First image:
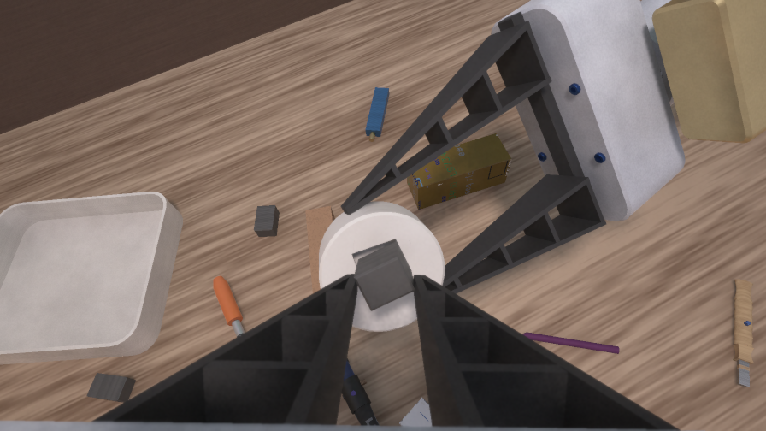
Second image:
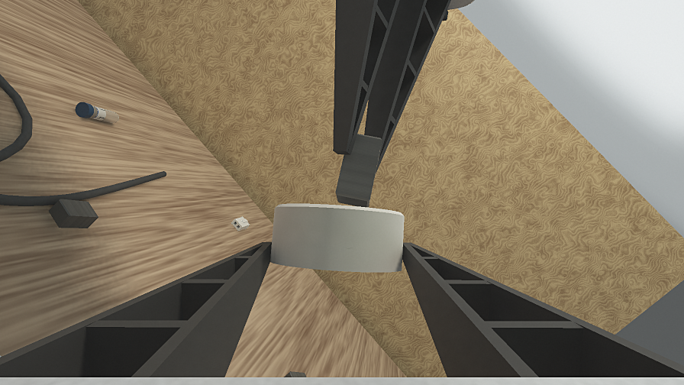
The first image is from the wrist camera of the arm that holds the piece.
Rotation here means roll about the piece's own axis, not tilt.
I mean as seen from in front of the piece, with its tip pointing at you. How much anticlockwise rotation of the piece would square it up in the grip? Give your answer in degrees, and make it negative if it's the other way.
+26.7

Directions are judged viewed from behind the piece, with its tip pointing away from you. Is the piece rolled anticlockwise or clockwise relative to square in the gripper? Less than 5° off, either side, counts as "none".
Anticlockwise

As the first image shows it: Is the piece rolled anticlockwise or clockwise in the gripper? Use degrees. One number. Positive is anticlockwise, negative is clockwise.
+26.7
